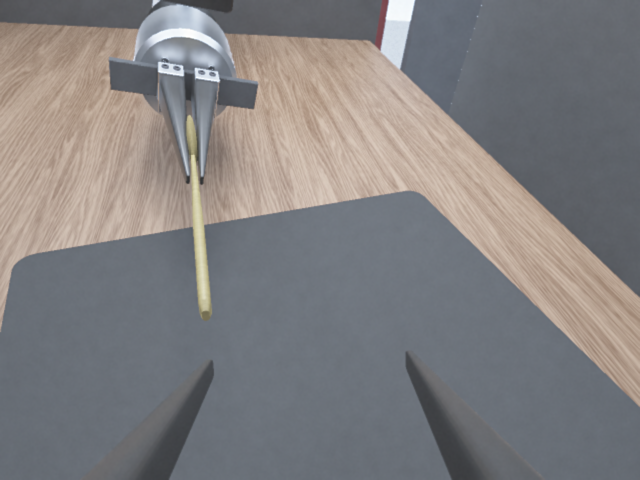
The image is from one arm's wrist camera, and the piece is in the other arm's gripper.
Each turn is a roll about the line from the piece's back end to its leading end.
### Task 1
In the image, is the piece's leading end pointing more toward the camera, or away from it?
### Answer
Toward
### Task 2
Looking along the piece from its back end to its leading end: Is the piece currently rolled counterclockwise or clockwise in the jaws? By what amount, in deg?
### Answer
Clockwise, 9 deg
